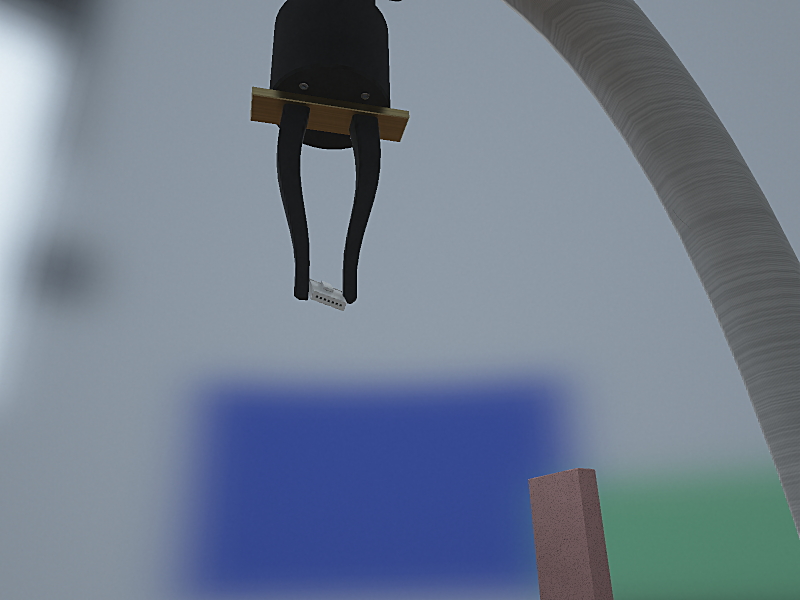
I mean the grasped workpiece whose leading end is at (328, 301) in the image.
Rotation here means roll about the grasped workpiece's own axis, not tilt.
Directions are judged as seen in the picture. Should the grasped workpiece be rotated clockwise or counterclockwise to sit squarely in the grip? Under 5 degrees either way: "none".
Counterclockwise
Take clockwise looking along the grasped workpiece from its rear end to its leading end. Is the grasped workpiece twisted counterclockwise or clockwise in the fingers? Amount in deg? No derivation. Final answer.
Counterclockwise, 16 degrees
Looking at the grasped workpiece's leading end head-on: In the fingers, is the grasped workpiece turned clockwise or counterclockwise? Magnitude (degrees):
Clockwise, 16 degrees
